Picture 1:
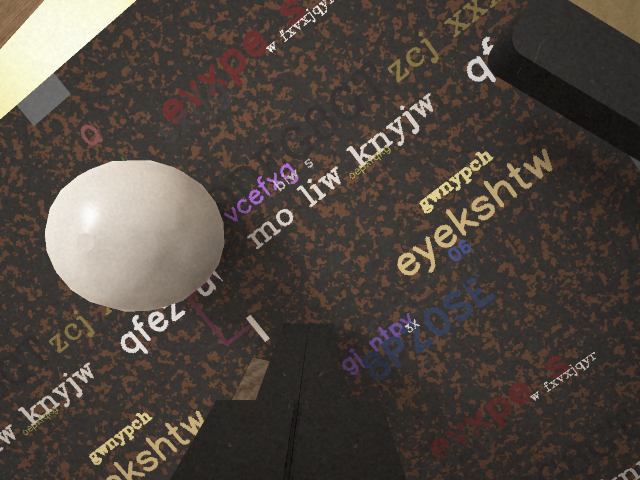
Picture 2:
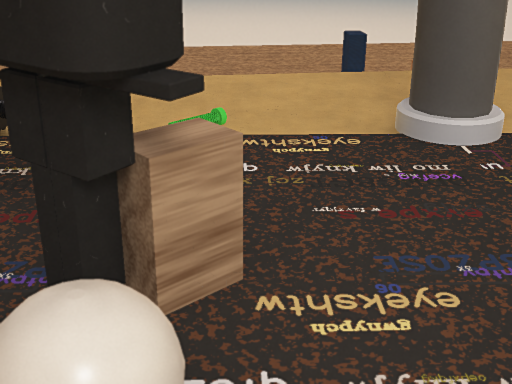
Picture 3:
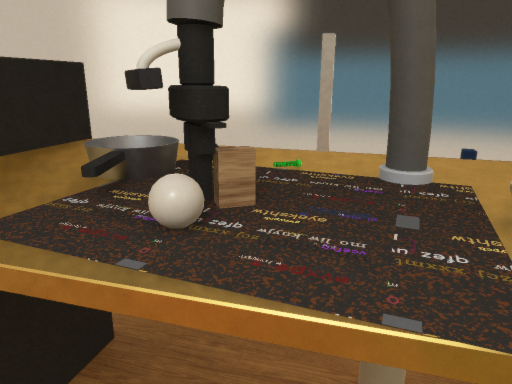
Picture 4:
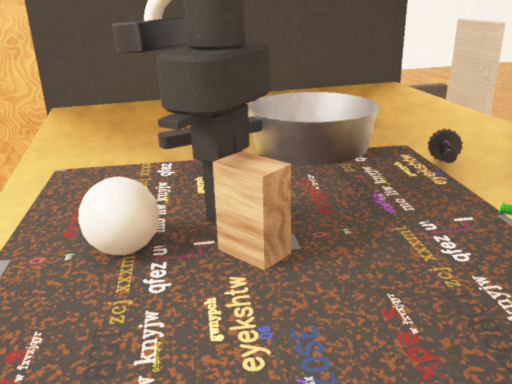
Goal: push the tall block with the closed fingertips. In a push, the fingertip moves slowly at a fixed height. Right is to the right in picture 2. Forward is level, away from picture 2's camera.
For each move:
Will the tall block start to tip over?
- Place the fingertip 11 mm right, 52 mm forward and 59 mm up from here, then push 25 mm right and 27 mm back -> Yes
